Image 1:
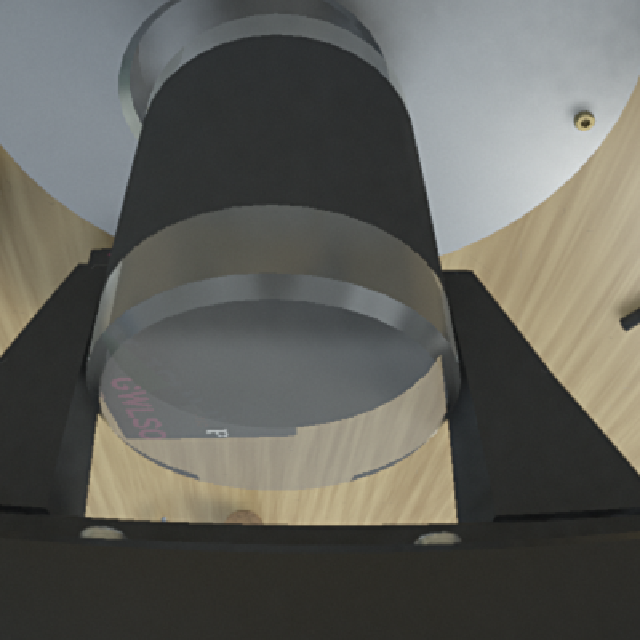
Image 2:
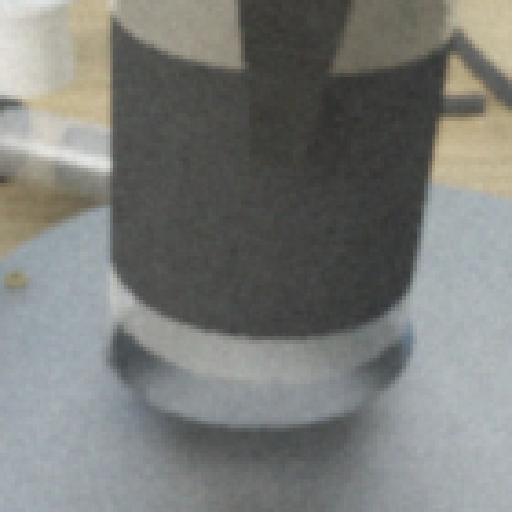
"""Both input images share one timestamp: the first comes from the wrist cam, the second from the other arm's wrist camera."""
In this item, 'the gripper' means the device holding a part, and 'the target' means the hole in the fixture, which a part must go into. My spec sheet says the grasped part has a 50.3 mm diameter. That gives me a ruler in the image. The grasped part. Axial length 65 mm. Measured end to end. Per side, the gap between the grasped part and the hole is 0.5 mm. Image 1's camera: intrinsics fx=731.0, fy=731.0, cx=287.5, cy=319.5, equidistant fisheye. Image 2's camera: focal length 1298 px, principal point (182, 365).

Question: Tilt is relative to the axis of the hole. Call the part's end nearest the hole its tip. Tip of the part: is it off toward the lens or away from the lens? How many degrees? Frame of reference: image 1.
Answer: Away from the lens, 3°
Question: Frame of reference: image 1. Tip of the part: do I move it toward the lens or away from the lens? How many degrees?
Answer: Toward the lens, 3°
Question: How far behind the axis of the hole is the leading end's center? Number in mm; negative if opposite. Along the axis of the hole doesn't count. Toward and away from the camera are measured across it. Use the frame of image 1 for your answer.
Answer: -0.4
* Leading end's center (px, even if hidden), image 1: (278, 125)
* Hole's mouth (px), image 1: (253, 98)
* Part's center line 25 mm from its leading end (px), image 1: (276, 210)
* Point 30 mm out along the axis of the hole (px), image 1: (246, 201)
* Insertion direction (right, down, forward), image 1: [0.01, -0.81, 0.59]
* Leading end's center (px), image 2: (257, 303)
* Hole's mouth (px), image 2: (256, 330)
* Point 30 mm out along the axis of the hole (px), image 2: (258, 177)
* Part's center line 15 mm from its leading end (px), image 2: (264, 225)
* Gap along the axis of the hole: 9.0 mm
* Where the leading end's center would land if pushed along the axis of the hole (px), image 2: (257, 346)
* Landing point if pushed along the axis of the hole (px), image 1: (278, 97)
